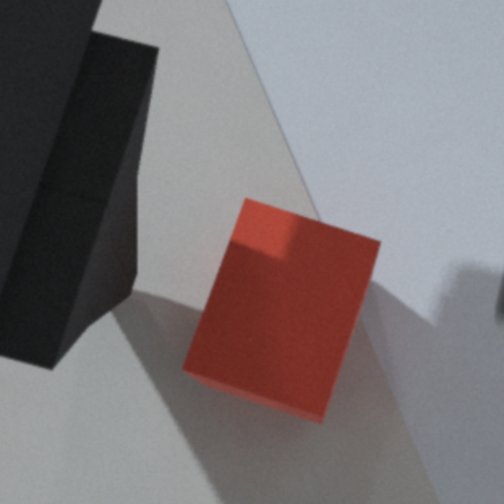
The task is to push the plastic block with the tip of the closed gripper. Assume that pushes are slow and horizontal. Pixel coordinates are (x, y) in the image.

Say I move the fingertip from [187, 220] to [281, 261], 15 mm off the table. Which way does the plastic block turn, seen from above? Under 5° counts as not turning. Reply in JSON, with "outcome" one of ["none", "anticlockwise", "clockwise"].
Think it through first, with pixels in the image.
In the image, it goes mostly right.
The center of mass is at [286, 318].
The push's line passes above the center of mass.
Pushing right, above the center of mass, turns it clockwise.
Answer: {"outcome": "clockwise"}
